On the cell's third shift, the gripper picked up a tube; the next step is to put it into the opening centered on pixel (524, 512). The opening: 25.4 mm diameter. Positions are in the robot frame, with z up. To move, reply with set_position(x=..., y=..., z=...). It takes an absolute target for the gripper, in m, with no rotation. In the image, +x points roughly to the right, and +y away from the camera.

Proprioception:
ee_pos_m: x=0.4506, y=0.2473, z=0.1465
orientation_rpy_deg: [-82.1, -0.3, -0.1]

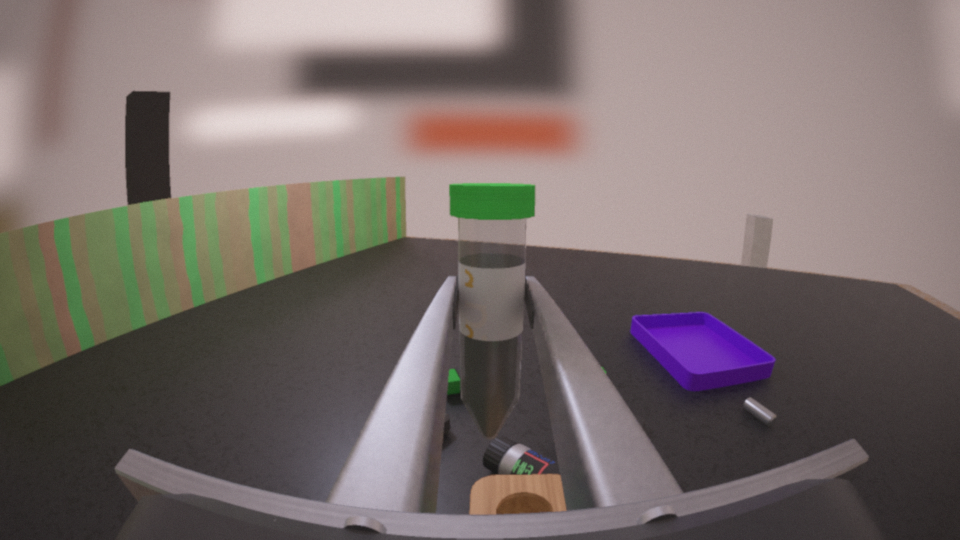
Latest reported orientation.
[-82.1, -0.3, -0.1]

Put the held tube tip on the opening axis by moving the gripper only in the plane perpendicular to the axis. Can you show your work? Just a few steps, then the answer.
Now at x=0.4506, y=0.2473, z=0.1465
Move by x=0.0160, y=-0.0108, z=0.0000
x: 0.4506 + 0.0160 = 0.4666
y: 0.2473 - 0.0108 = 0.2365
z: 0.1465 + 0.0000 = 0.1465
Final answer: set_position(x=0.4666, y=0.2365, z=0.1465)
